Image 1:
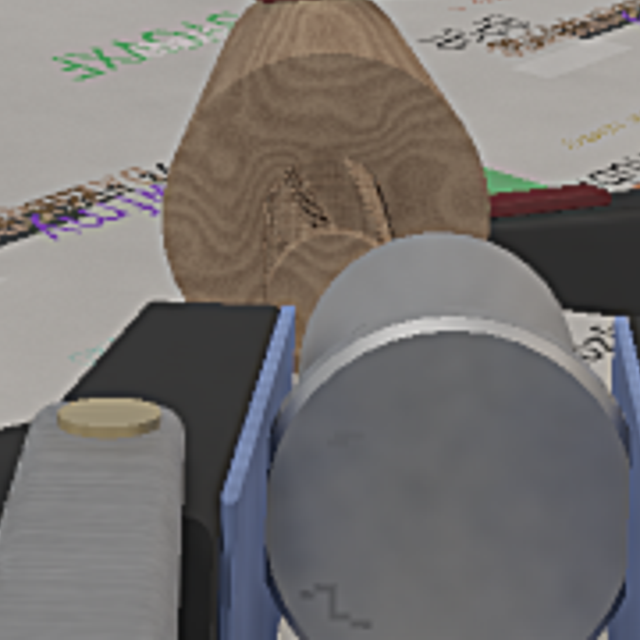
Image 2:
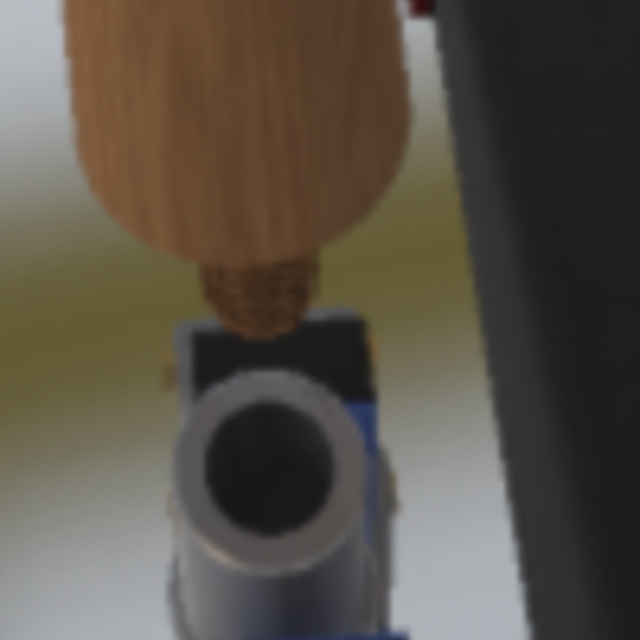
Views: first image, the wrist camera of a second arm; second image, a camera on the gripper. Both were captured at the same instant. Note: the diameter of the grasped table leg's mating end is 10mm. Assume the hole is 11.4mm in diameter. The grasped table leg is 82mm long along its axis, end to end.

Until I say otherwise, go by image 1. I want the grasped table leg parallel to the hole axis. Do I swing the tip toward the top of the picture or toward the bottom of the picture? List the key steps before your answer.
Tip at [334, 298]
50 mm back along its center line: [320, 143]
If it were straight, that would be at [343, 164]
The difference has a component of 21.4 px toward the top of the picture
At about 11.25 px/mm, that's 21.4 / 11.25 = 1.9 mm
Its rear end leans asin(1.9 / 50) = 2° that way, so its tip points toward the bottom of the picture
Final answer: Up
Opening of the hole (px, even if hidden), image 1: [437, 368]
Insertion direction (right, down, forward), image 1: [0.05, 0.02, -1.00]
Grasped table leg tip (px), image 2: [260, 282]
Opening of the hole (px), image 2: [269, 466]
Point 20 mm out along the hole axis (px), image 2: [265, 351]
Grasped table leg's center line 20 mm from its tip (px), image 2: [244, 138]
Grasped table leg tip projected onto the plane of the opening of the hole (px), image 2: [264, 389]
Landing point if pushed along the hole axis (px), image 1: [329, 369]

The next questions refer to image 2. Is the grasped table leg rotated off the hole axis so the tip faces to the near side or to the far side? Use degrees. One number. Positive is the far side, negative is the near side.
-2

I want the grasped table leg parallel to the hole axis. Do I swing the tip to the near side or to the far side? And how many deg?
Far side, 2°

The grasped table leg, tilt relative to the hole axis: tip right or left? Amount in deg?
Right, 2°
